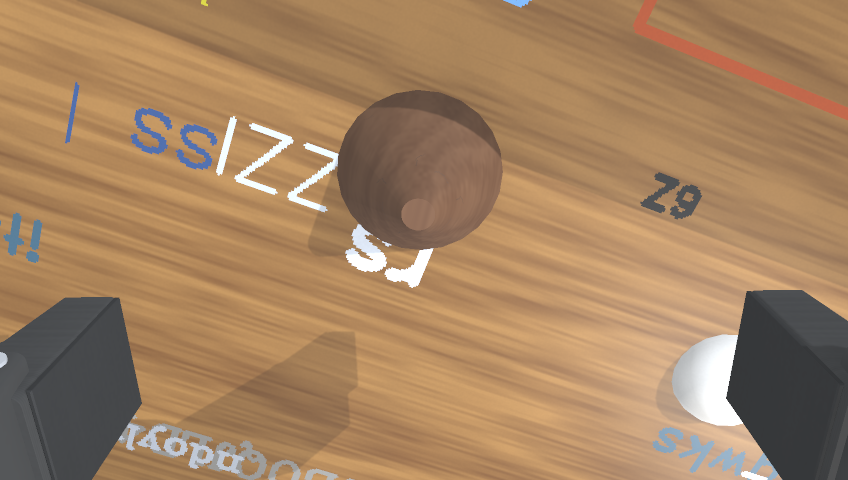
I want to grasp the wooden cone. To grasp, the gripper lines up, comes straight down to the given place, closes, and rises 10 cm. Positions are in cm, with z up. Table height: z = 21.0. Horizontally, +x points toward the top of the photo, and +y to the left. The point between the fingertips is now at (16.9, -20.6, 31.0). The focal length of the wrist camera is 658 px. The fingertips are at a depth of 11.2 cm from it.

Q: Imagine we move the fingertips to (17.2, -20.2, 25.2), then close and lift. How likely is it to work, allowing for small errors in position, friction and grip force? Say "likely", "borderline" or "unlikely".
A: unlikely

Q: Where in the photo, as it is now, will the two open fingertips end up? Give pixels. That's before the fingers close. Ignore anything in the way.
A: (210, 218) and (621, 213)
